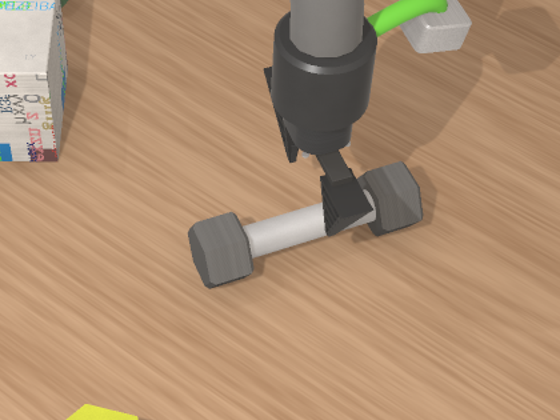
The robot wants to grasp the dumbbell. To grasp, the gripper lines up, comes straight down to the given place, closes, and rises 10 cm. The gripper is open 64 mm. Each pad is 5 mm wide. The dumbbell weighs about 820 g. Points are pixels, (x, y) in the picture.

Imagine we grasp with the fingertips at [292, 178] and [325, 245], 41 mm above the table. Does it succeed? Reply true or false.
false
